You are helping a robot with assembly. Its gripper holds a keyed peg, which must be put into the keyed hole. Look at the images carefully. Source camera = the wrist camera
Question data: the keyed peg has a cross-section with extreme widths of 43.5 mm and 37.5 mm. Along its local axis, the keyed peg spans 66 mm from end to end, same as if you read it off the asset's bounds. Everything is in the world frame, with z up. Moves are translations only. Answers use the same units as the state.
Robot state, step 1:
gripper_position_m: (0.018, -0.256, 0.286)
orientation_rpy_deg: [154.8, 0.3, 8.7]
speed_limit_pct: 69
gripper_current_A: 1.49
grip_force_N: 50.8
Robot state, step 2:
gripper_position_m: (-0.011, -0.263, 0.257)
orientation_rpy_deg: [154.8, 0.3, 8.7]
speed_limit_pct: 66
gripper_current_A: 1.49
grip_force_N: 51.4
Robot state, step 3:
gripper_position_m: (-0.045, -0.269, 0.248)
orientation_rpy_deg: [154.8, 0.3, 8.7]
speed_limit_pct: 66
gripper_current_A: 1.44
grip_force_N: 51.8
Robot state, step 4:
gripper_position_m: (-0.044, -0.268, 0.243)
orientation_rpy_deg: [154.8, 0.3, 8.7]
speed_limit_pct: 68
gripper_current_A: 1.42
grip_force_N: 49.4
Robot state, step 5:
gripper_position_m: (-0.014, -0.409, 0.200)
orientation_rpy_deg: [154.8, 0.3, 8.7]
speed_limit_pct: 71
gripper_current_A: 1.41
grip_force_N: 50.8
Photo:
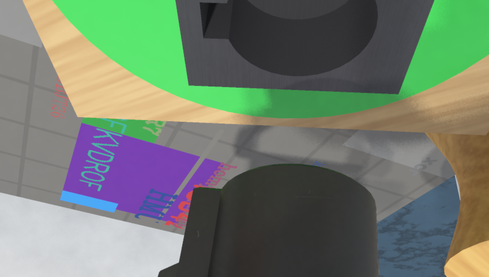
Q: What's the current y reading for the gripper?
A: -0.409
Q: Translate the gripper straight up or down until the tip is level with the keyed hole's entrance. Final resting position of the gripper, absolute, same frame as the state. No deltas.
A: (-0.014, -0.409, 0.157)
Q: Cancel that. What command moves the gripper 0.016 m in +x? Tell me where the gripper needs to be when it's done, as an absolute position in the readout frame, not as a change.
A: (0.002, -0.409, 0.200)
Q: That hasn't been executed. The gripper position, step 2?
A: (-0.011, -0.263, 0.257)
